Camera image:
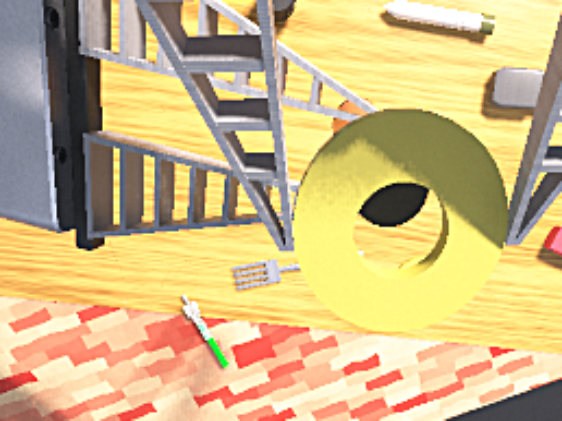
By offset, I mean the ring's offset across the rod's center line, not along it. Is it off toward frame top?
No
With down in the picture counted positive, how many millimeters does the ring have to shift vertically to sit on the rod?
-6.8 mm
